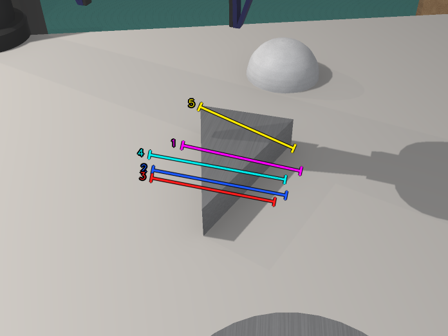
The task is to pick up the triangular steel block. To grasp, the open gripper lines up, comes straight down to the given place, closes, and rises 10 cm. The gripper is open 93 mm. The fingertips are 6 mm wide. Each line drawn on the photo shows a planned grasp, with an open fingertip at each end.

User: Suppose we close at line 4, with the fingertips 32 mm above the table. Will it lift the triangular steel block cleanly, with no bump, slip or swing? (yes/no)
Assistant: no
